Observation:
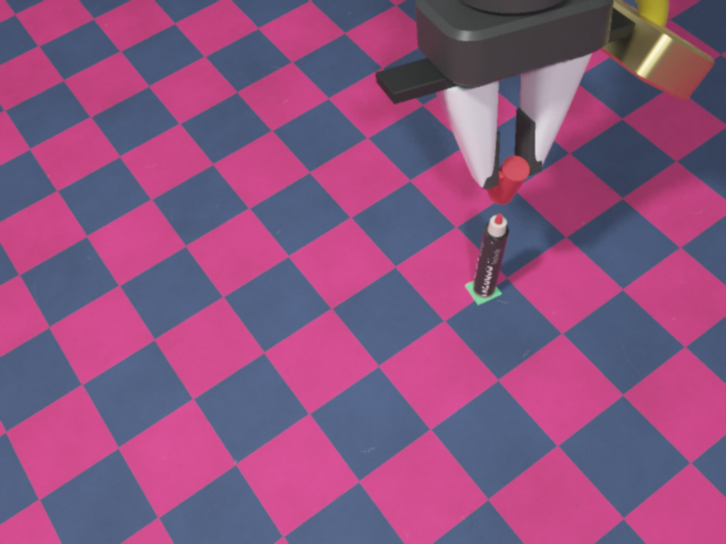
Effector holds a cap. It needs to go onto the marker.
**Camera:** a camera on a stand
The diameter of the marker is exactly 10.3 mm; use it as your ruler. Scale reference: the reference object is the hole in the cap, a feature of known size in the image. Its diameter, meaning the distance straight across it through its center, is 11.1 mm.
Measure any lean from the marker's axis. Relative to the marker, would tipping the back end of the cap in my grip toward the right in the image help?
No
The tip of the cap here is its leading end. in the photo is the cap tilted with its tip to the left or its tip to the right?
left
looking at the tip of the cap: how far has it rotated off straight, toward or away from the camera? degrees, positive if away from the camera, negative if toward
+11.9°
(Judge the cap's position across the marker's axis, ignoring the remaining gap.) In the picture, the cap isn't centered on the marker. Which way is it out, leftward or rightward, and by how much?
Leftward, 2.3 mm
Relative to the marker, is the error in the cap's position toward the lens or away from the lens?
Toward the lens
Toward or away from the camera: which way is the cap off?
Toward the camera
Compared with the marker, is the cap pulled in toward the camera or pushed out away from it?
Pulled in
